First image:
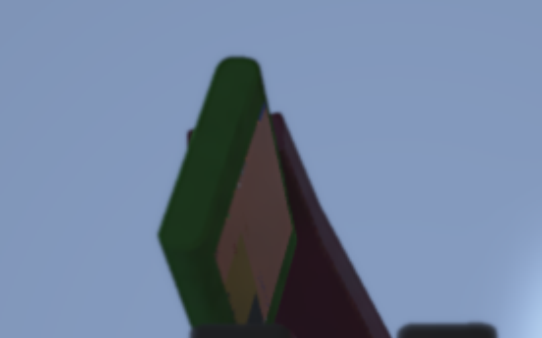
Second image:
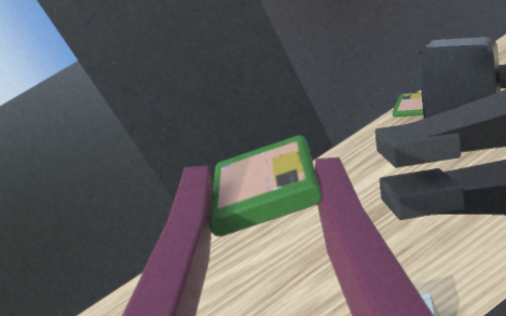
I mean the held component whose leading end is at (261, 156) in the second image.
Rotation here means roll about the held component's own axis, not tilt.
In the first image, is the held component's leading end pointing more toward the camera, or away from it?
toward

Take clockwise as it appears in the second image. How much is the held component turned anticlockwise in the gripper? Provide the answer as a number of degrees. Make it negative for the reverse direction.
+15.9

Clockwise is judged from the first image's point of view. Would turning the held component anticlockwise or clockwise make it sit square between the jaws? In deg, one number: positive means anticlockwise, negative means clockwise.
+15.9

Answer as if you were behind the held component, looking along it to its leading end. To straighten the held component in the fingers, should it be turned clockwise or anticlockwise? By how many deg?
15.9° clockwise

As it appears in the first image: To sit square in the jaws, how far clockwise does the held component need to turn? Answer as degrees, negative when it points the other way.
-15.9
